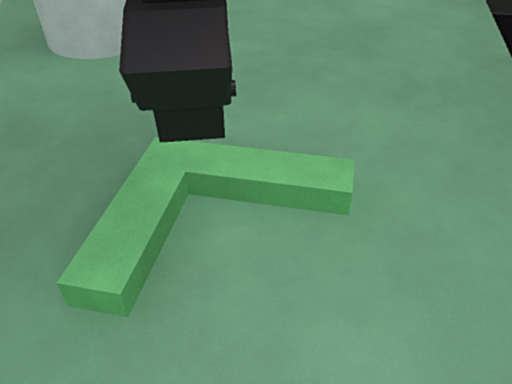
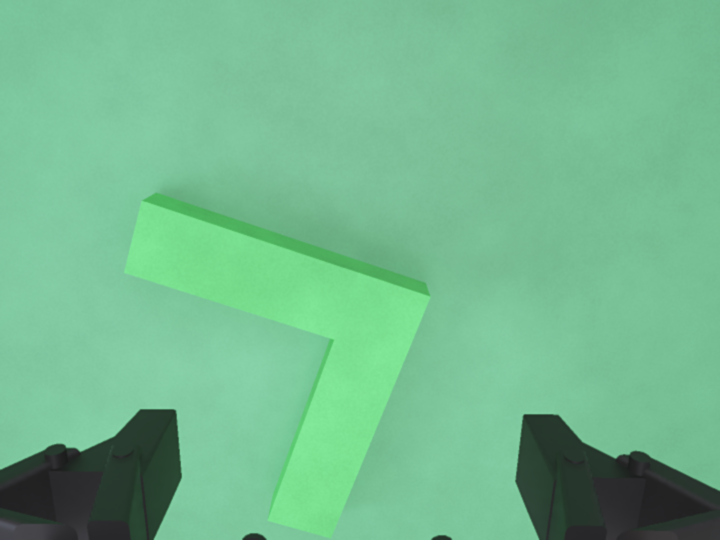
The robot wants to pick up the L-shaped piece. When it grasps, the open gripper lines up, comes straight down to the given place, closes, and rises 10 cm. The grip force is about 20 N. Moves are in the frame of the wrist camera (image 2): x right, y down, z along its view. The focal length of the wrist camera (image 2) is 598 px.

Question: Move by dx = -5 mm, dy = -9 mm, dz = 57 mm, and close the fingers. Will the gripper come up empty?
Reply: No.
